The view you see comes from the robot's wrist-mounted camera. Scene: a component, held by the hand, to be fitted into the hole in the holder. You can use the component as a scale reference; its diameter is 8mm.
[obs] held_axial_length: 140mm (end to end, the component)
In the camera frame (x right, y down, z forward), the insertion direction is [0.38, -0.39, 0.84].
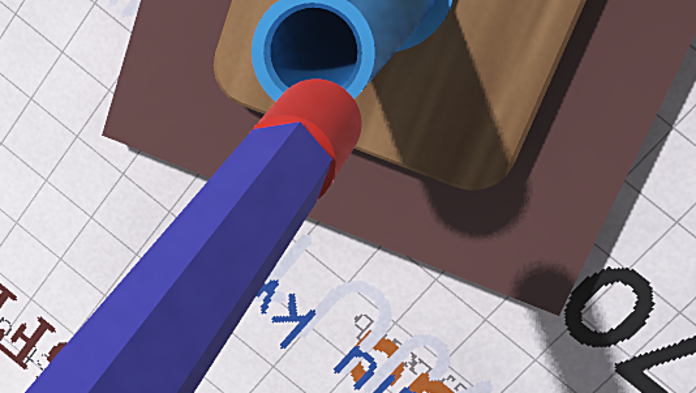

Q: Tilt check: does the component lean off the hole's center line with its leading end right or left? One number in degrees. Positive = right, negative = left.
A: -1.2
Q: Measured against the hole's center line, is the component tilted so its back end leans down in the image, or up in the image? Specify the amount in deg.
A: down, 1.5 deg
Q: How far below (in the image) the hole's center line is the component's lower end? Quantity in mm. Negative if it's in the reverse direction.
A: +2.0
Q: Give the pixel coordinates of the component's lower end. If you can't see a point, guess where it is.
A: (318,120)
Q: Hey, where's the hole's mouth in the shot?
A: (312,53)
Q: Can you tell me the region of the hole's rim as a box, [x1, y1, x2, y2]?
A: [269, 8, 356, 97]
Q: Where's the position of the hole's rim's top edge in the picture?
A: (315,8)
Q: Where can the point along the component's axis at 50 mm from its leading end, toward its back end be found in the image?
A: (156,337)
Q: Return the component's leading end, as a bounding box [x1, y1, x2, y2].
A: [286, 87, 352, 152]
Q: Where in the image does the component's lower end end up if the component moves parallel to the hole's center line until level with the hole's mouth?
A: (357,77)
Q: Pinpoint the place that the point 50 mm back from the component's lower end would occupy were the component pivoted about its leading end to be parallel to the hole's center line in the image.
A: (141,316)
